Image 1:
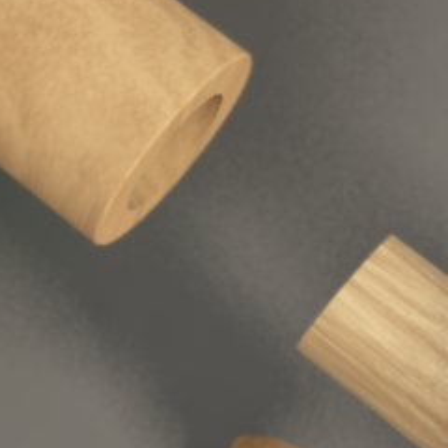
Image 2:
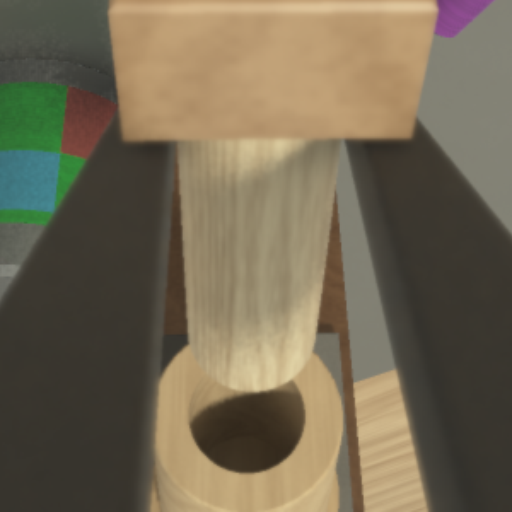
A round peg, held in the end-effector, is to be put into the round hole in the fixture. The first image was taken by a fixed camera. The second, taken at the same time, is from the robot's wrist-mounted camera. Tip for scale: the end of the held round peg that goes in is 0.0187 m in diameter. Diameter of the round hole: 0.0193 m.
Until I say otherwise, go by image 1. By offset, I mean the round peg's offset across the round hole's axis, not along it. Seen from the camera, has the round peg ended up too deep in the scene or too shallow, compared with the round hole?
Too deep

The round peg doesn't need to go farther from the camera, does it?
No, it doesn't.

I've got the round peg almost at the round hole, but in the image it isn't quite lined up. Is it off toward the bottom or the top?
bottom

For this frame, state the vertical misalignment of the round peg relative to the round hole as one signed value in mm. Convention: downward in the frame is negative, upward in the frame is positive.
-1 mm

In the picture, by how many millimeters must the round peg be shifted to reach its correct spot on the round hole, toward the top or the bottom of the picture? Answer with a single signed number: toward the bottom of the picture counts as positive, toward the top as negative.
-1 mm
